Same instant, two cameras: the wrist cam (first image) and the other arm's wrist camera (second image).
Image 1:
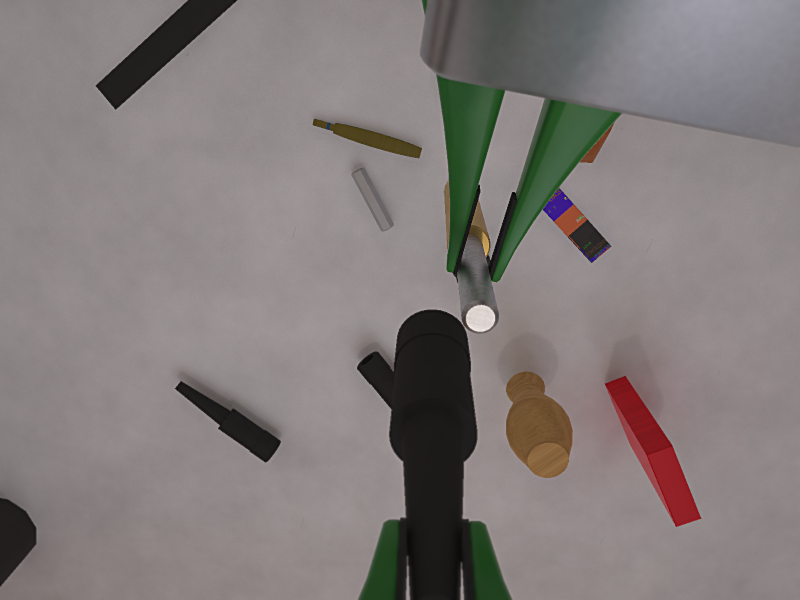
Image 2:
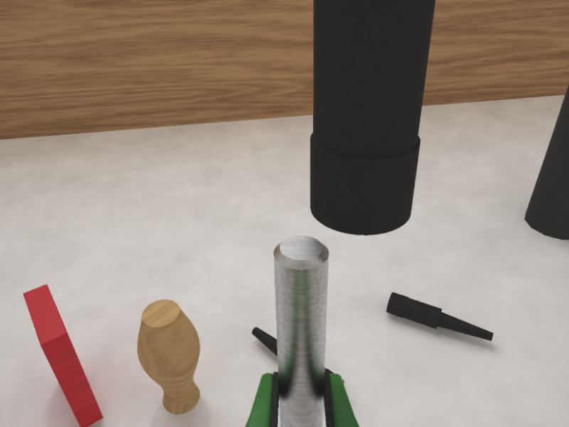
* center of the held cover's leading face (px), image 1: (432, 341)
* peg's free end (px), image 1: (480, 318)
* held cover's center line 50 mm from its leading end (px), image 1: (433, 457)
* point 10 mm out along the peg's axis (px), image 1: (483, 334)
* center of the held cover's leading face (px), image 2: (359, 209)
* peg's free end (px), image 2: (301, 247)
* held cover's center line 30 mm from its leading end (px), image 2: (370, 43)
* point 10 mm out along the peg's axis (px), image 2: (301, 198)
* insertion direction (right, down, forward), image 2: [0.02, 0.87, 0.50]
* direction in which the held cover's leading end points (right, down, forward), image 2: [0.03, 0.86, 0.50]
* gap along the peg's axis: 0.0032 m
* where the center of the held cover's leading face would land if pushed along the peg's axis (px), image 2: (358, 223)
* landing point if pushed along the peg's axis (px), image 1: (432, 336)

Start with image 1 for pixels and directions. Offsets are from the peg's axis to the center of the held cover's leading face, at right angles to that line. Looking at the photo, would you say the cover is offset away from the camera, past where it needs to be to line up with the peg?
Yes

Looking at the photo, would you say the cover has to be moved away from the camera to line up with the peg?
No

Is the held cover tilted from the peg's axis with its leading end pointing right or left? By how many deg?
left, 1°

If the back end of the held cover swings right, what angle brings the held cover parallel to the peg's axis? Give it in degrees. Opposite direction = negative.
-1

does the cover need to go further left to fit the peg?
no

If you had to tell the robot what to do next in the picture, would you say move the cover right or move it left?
I'd say move it right.

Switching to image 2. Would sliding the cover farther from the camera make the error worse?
Yes
